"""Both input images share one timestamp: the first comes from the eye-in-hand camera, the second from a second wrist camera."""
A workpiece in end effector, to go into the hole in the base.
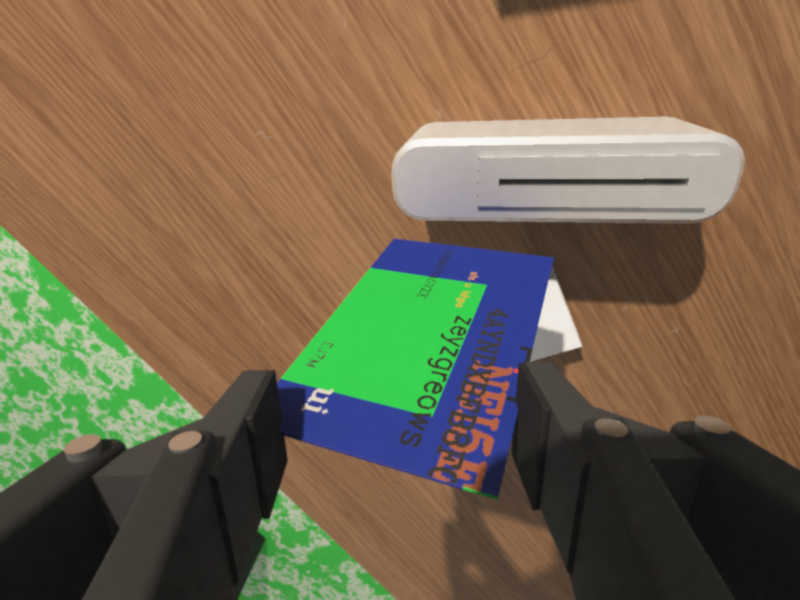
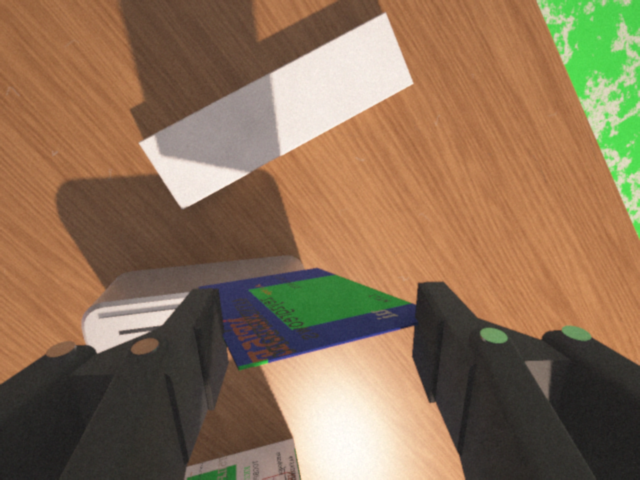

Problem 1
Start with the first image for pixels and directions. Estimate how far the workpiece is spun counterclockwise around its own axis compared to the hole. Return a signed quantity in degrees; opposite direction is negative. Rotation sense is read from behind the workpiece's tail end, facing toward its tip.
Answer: 0
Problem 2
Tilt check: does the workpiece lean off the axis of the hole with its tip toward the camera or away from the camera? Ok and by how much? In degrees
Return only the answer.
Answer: 4° toward
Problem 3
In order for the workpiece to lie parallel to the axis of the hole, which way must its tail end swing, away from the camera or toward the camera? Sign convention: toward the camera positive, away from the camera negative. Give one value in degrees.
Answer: 4
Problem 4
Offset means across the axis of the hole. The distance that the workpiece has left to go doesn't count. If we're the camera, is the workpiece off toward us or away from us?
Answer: away from us
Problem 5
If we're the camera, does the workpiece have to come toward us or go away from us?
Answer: toward us
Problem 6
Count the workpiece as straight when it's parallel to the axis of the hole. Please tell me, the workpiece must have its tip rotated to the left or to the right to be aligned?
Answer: To the left.
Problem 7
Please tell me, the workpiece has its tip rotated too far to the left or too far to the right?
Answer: Too far to the right.
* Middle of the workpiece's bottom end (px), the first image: (469, 248)
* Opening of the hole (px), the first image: (590, 182)
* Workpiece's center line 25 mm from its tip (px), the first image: (447, 288)
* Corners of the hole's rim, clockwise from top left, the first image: (499, 179), (688, 178), (686, 186), (499, 186)
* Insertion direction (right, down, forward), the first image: [0.17, -0.48, 0.86]
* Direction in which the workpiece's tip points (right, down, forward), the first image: [0.36, -0.57, 0.73]
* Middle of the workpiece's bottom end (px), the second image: (261, 277)
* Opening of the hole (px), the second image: (184, 324)
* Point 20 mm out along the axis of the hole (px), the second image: (177, 346)
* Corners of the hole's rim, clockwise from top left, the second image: (118, 330), (245, 314), (246, 318), (119, 335)
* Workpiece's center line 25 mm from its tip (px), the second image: (277, 288)
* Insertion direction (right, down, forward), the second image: [-0.20, -0.24, 0.95]
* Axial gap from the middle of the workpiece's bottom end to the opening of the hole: 6 mm
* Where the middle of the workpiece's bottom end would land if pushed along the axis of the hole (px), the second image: (260, 273)
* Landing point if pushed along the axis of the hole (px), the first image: (469, 242)
